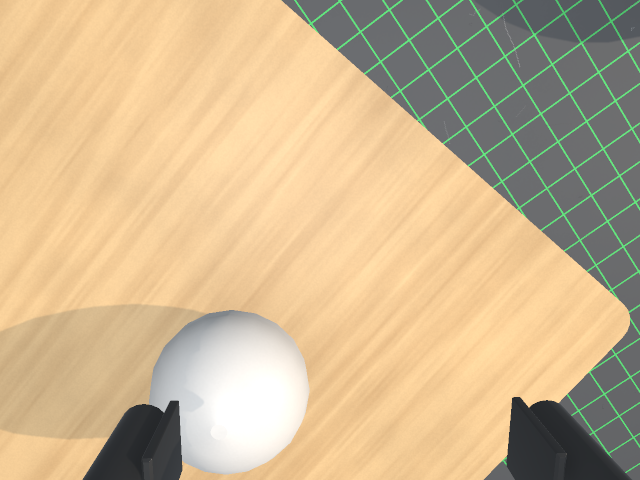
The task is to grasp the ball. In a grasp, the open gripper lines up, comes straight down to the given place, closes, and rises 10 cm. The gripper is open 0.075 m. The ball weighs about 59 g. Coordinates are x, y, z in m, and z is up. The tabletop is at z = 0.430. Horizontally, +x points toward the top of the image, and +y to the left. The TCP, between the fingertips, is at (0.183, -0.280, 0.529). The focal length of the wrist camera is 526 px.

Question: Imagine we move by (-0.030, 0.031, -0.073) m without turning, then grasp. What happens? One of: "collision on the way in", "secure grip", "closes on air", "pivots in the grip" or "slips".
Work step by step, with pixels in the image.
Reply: Open fingertips: (146, 399) and (347, 397)
Their height above the table: 0.026 m
Way in: clear.
The fingers overlap it by 0.031 m from their tips.
Width at the pads: 0.057 m
Once gripped, the pads press on it head-on.
Weight: about 59 g
Center of mass: (231, 388), 0.005 m horizontally from the middle of where it's gripped
The pads can hold that.
Answer: secure grip
